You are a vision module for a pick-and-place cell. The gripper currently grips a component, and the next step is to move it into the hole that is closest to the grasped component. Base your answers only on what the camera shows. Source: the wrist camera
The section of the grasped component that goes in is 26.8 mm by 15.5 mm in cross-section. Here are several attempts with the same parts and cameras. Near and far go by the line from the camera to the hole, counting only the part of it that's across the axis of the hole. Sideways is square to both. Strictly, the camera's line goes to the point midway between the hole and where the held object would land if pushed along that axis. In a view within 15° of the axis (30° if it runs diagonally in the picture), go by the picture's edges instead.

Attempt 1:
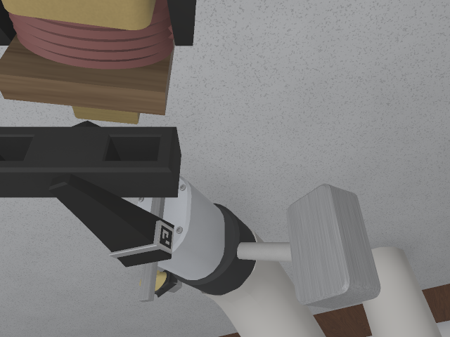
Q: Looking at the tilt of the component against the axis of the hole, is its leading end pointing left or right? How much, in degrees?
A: left, 8 degrees

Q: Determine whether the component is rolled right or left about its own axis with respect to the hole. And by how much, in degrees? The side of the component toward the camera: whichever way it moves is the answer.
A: 0 degrees

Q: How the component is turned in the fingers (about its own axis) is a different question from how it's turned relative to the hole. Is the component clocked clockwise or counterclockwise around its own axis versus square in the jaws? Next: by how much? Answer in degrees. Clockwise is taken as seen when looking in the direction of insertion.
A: 0 degrees
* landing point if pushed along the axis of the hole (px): (126, 149)
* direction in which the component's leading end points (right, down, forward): [-0.15, 0.58, 0.80]

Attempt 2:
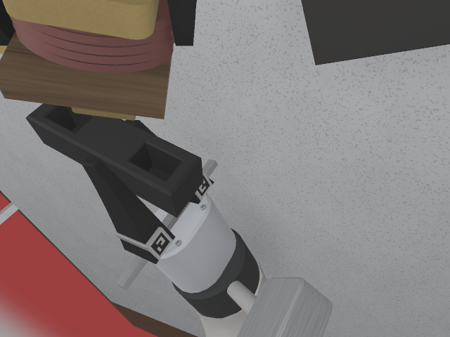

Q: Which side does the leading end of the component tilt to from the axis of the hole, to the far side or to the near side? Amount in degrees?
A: far side, 7 degrees

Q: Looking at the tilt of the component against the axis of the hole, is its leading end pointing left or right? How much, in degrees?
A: left, 9 degrees

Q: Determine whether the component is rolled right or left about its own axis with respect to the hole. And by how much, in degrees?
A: right, 30 degrees

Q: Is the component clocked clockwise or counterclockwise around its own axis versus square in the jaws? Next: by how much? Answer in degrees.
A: 0 degrees
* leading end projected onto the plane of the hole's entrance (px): (132, 164)
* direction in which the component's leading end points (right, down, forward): [-0.20, 0.51, 0.84]

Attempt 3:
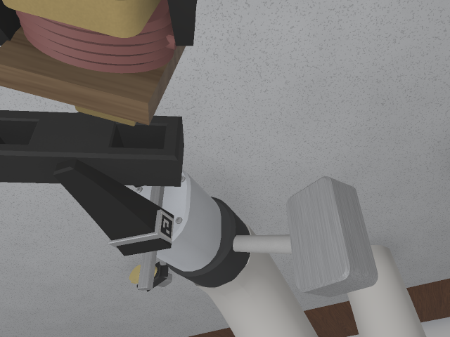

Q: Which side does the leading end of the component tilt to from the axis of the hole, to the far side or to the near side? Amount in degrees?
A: far side, 2 degrees

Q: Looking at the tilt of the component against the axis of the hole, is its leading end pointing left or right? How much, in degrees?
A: left, 5 degrees

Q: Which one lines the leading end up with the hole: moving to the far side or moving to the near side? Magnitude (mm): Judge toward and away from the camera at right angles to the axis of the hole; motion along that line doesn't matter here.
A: far side, 3.6 mm

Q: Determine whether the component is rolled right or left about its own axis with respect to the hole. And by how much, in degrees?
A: left, 12 degrees

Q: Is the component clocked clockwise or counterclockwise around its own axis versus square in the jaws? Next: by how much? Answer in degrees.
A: clockwise, 12 degrees
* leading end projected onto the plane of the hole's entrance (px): (124, 144)
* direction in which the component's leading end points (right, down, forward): [-0.16, 0.55, 0.82]

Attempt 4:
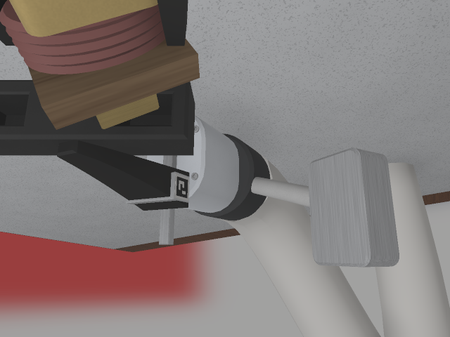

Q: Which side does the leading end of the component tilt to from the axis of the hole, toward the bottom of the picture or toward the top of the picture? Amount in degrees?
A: down, 20 degrees

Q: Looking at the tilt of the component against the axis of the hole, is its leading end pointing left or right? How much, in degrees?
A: left, 1 degree

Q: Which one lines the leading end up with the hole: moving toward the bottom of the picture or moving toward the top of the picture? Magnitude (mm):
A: up, 2.0 mm

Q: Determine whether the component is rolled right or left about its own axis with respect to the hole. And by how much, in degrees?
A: right, 29 degrees

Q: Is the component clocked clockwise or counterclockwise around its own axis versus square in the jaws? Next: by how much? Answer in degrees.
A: counterclockwise, 29 degrees
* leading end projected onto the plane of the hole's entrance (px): (128, 112)
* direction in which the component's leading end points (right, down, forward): [-0.01, 0.56, 0.83]

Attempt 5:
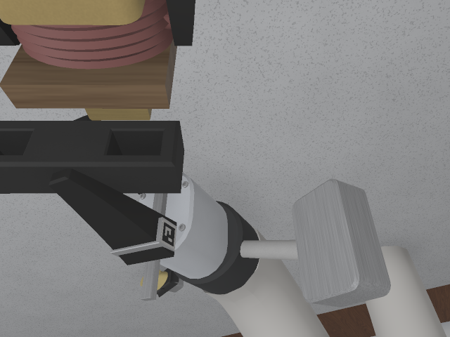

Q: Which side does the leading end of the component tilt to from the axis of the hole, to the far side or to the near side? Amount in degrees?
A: 0 degrees

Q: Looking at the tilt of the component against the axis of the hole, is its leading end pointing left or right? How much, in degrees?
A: 0 degrees

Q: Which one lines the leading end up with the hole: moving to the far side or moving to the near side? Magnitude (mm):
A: 0.0 mm

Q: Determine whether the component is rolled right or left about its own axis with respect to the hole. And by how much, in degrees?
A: 0 degrees

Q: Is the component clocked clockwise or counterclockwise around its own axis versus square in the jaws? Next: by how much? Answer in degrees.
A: 0 degrees
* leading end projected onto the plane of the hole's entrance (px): (135, 141)
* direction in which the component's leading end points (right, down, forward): [-0.01, 0.56, 0.83]

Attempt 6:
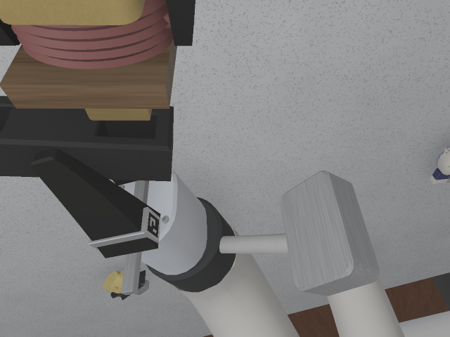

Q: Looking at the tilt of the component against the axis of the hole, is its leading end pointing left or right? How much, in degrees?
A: right, 7 degrees

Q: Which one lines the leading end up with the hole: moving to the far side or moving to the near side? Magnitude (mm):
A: far side, 2.7 mm

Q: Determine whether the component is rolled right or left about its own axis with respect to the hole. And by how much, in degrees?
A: left, 2 degrees

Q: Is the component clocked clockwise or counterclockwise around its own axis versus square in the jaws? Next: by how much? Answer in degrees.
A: 0 degrees
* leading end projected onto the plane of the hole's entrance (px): (126, 128)
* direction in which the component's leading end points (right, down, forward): [-0.01, 0.56, 0.83]

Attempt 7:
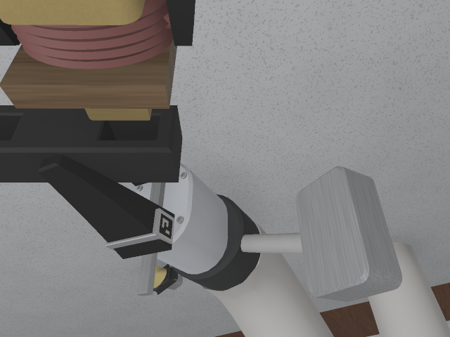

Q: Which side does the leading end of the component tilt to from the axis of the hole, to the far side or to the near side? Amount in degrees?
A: 0 degrees

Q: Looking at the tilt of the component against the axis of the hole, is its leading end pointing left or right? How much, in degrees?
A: 0 degrees

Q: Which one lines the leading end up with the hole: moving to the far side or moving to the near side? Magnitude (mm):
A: 0.0 mm

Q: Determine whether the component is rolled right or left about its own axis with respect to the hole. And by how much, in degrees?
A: 0 degrees

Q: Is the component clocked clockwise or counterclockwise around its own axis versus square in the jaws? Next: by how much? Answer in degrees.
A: 0 degrees
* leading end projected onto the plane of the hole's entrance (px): (130, 126)
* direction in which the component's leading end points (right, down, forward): [-0.01, 0.56, 0.83]

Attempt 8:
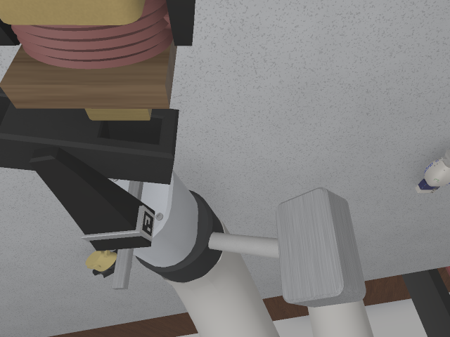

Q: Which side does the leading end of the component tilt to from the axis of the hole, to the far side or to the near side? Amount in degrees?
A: near side, 5 degrees

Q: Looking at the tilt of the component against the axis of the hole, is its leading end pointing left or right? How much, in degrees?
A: right, 11 degrees

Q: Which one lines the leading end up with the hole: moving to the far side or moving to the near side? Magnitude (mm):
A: near side, 2.2 mm

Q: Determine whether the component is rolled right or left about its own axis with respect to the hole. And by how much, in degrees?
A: 0 degrees

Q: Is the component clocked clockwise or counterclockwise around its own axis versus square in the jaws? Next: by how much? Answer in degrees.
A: 0 degrees
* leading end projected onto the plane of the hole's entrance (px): (124, 122)
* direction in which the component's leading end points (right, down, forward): [-0.01, 0.56, 0.83]
